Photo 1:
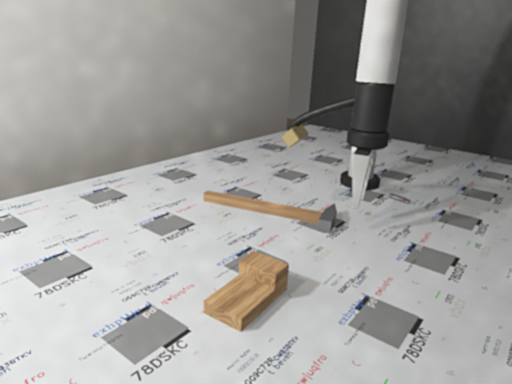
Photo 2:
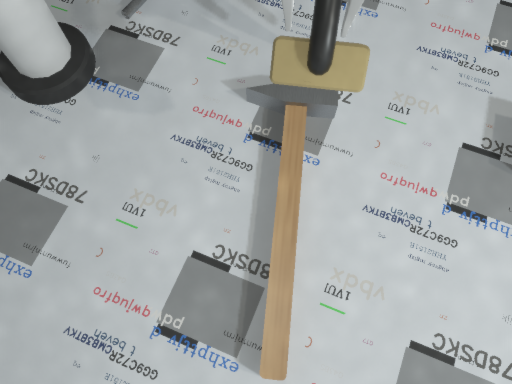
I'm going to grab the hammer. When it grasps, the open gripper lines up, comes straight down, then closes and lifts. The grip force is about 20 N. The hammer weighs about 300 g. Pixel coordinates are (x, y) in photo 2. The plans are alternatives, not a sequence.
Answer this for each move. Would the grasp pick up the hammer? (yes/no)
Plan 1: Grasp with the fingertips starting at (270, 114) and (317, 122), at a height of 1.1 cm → yes
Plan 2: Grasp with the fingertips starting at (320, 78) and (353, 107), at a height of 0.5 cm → no
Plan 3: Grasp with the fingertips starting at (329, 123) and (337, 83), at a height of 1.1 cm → yes
